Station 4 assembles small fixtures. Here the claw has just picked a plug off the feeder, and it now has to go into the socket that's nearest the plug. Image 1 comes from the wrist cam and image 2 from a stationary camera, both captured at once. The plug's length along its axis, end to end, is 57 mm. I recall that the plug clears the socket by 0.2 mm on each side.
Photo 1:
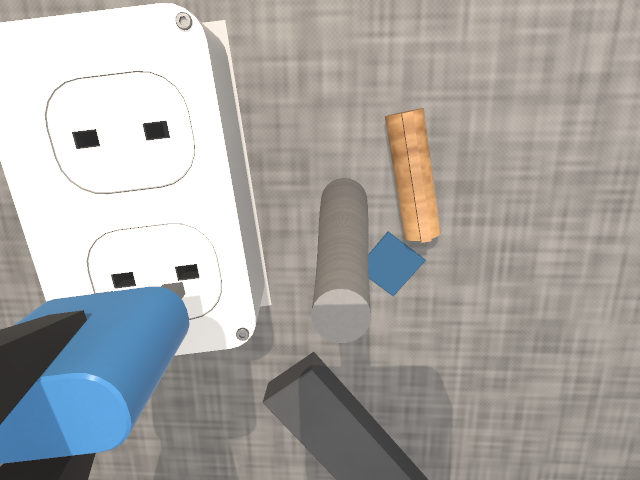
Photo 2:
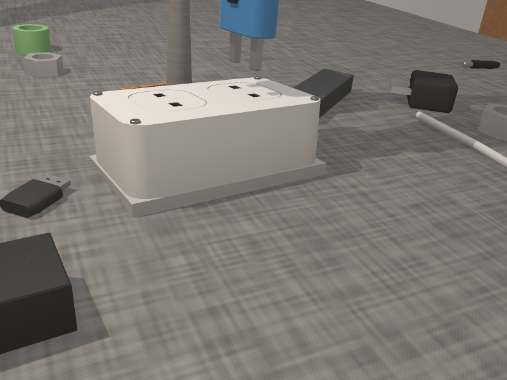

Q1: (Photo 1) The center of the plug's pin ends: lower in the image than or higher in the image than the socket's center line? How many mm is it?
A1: Higher, 0.1 mm
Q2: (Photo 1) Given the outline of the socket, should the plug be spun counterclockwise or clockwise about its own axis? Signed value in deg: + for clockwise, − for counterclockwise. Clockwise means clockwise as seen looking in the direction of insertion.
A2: 1
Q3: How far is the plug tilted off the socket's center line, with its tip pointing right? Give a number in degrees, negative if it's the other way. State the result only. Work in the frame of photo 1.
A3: 2
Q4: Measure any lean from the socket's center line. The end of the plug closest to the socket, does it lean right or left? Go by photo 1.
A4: It leans right.
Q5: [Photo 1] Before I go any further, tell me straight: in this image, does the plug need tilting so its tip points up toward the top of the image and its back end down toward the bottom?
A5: No
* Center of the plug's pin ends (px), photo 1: (139,292)
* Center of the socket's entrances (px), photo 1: (155,276)
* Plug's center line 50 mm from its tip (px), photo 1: (39,400)
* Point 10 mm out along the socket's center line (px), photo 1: (145,287)
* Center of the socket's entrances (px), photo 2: (244,91)
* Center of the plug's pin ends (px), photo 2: (244,65)
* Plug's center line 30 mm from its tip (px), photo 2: (248,9)
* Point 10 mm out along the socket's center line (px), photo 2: (244,73)
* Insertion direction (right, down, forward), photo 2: [-0.03, 0.91, 0.42]
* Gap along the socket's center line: 14.5 mm
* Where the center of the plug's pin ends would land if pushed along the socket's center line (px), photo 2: (244,91)
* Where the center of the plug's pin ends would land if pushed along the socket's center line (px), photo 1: (155,276)
